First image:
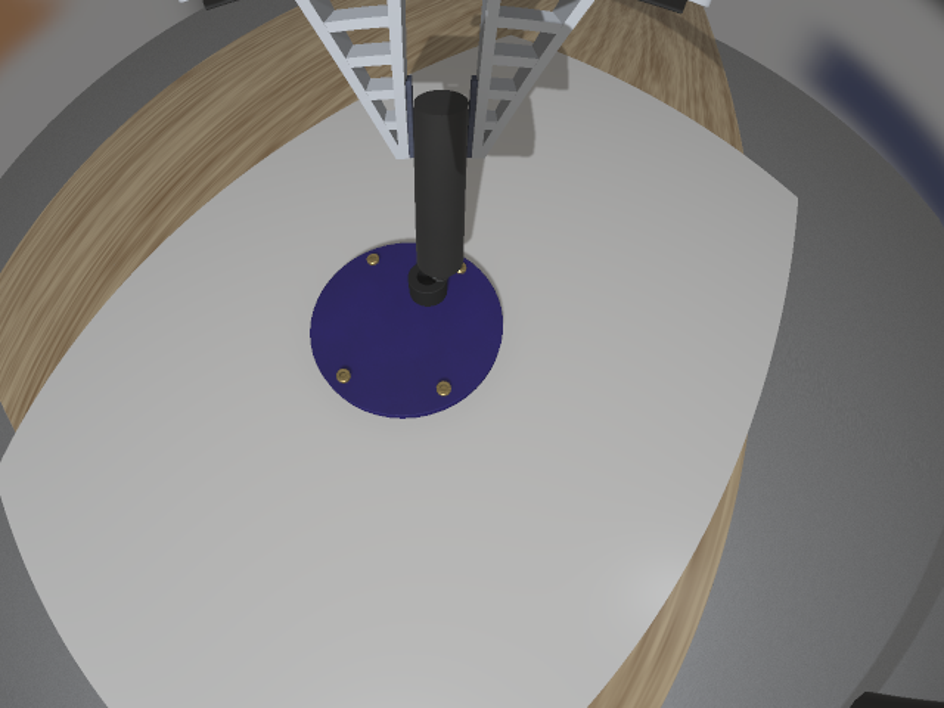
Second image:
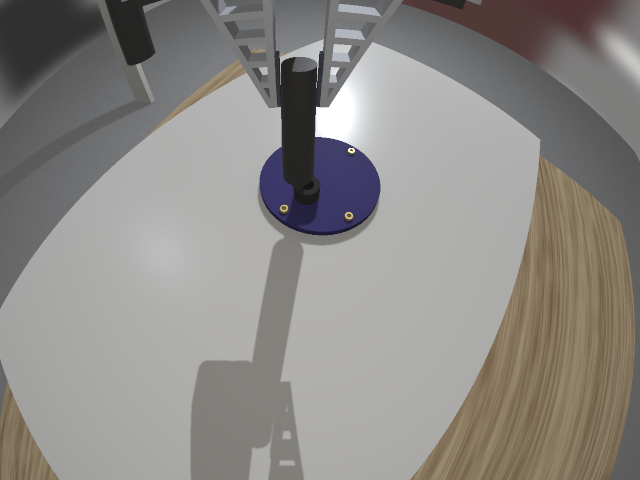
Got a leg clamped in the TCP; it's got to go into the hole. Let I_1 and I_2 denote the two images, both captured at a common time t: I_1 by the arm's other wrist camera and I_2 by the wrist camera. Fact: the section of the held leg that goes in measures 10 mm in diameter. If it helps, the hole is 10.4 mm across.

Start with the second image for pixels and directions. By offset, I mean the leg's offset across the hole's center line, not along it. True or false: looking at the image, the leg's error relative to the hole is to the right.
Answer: False
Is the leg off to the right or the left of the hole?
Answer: It's off to the left.
